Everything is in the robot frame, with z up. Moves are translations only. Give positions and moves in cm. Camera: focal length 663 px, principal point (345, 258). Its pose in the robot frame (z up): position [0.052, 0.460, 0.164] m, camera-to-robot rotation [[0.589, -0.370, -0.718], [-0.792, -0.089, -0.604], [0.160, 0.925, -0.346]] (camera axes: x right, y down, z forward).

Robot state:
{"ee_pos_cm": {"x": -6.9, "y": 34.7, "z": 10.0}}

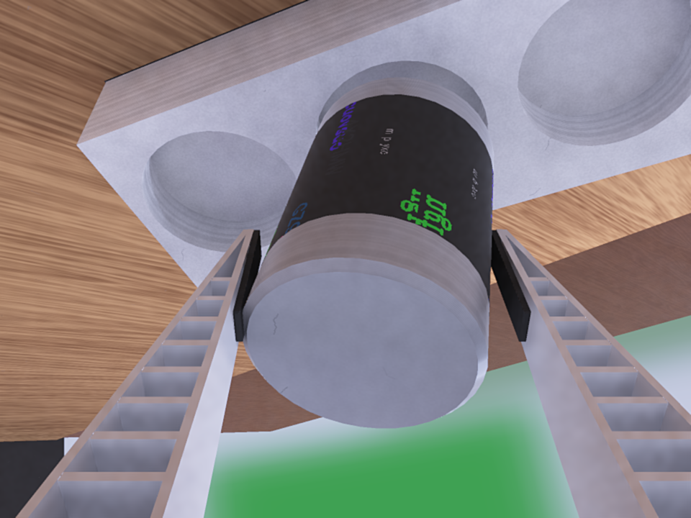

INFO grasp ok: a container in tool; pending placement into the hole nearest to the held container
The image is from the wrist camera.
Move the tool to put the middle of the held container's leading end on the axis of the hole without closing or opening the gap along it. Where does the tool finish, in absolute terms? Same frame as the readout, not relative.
{"x": -7.1, "y": 34.5, "z": 10.1}
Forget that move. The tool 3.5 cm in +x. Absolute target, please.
{"x": -3.4, "y": 34.7, "z": 10.0}
